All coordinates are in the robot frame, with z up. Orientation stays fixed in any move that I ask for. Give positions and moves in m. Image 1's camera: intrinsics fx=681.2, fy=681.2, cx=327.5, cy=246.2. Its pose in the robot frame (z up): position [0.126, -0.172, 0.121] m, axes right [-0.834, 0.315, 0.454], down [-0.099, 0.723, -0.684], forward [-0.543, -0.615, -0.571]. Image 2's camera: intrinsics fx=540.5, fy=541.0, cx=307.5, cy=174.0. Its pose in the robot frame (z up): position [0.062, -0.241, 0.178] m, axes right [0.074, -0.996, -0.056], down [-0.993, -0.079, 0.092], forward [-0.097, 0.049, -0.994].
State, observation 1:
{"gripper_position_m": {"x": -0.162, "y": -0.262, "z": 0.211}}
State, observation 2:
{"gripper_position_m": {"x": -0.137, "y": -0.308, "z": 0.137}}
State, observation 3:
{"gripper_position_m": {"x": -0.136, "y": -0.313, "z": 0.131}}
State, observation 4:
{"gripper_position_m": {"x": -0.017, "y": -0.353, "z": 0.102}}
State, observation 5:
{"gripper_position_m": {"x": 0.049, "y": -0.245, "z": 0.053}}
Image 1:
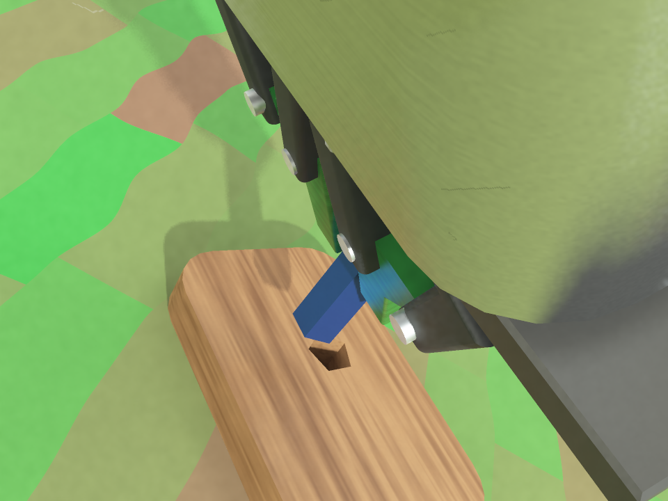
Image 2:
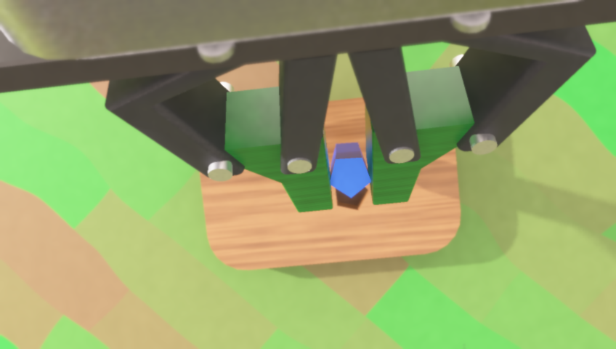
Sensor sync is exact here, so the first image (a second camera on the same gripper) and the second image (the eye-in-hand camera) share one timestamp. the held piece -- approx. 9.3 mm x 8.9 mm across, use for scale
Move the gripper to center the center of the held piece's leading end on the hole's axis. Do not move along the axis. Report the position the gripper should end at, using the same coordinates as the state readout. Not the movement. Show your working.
Now at {"x": 0.049, "y": -0.245, "z": 0.053}
Move by {"x": -0.011, "y": -0.002, "z": 0.000}
x: 0.049 - 0.011 = 0.038
y: -0.245 - 0.002 = -0.247
z: 0.053 + 0.000 = 0.053
=> {"x": 0.038, "y": -0.247, "z": 0.053}
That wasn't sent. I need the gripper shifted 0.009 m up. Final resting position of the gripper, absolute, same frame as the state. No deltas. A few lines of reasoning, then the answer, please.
Now at {"x": 0.049, "y": -0.245, "z": 0.053}
Move by {"x": 0.000, "y": 0.000, "z": 0.009}
x: 0.049 + 0.000 = 0.049
y: -0.245 + 0.000 = -0.245
z: 0.053 + 0.009 = 0.062
=> {"x": 0.049, "y": -0.245, "z": 0.062}
